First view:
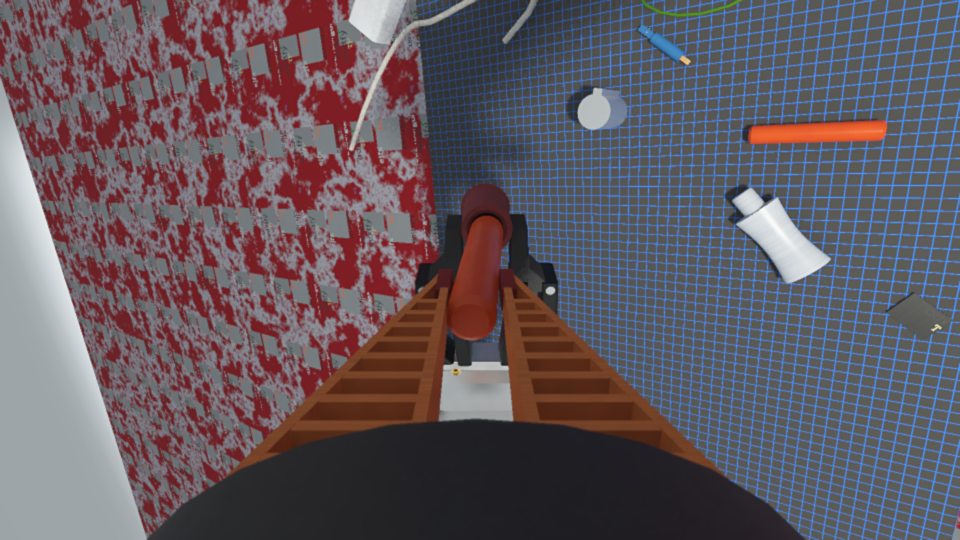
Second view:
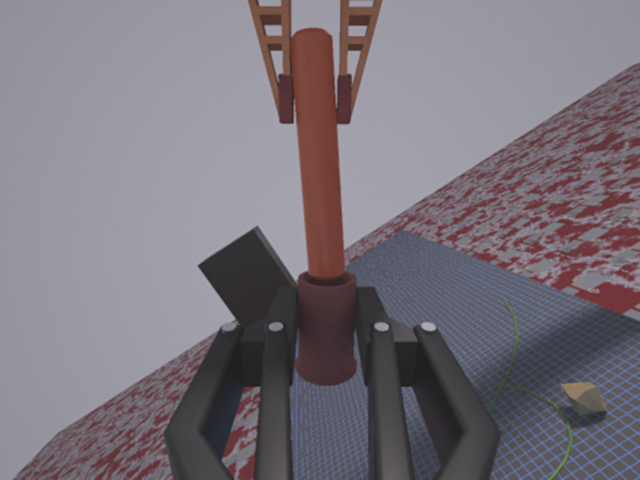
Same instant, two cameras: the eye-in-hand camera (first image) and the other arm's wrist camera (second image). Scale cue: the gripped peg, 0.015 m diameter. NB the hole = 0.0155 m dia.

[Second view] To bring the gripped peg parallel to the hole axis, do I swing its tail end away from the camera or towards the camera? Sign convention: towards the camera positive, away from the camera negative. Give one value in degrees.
0

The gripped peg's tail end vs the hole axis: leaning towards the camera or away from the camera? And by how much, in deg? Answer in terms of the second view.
0°

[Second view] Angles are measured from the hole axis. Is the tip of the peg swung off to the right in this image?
Yes.
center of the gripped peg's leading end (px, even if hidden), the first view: (486, 230)
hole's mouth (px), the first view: (486, 229)
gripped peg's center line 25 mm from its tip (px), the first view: (483, 248)
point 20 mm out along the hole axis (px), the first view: (487, 243)
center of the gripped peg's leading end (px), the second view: (327, 275)
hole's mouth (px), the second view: (327, 277)
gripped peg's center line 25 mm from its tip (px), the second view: (322, 214)
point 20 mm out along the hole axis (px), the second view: (327, 229)
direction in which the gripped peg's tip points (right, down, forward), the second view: [0.07, 0.97, 0.24]
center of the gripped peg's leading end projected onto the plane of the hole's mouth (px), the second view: (327, 277)
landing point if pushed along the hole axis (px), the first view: (486, 229)
